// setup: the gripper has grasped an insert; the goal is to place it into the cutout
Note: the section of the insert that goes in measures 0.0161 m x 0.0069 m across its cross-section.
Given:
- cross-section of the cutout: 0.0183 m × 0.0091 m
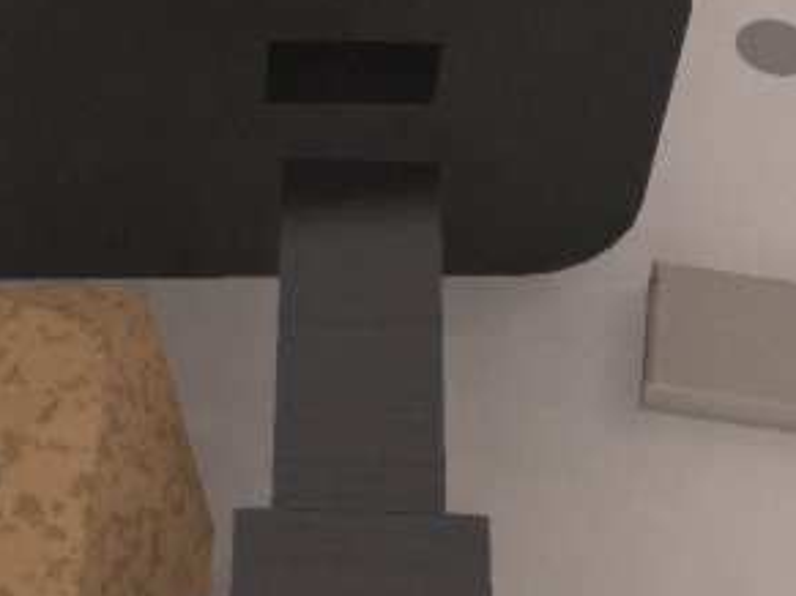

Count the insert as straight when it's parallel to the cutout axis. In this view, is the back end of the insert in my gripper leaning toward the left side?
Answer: Yes
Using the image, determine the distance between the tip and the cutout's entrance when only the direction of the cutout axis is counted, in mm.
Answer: 12.3 mm
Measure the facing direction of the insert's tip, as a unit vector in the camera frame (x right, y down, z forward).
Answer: [0.01, -0.74, 0.67]
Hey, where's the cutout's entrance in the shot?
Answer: (352, 72)
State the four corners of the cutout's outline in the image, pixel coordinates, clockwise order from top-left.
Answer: (269, 41), (443, 41), (433, 103), (263, 103)
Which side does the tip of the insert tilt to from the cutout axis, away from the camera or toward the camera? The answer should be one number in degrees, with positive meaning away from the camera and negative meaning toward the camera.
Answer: 1
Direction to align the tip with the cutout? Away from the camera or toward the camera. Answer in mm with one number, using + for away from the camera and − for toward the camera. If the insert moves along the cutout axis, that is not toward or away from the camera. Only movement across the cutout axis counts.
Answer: -3.9
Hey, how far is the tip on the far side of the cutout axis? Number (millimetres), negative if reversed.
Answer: 3.9
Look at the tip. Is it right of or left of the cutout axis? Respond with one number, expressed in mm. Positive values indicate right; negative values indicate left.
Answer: -0.7
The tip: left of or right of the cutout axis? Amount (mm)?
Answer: left, 0.7 mm
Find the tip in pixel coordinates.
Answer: (360, 183)
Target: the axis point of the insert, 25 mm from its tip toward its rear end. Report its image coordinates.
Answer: (358, 369)
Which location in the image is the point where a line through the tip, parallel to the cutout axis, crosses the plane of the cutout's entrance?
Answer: (349, 99)
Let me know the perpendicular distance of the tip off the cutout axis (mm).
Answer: 4.0 mm
